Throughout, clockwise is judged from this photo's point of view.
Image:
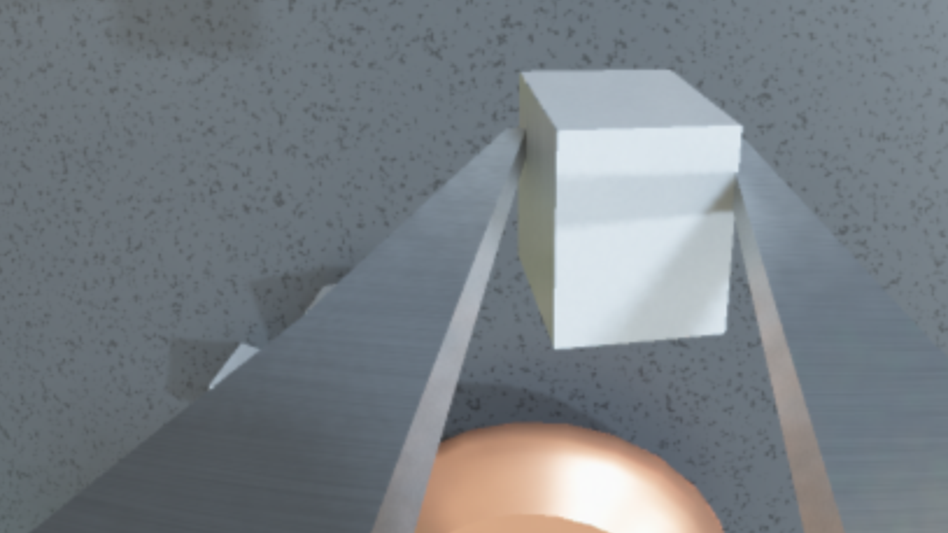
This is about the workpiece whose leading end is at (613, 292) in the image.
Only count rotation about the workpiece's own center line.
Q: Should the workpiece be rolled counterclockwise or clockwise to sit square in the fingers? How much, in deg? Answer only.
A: clockwise, 15.2 degrees
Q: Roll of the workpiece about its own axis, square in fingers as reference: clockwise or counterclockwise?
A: counterclockwise
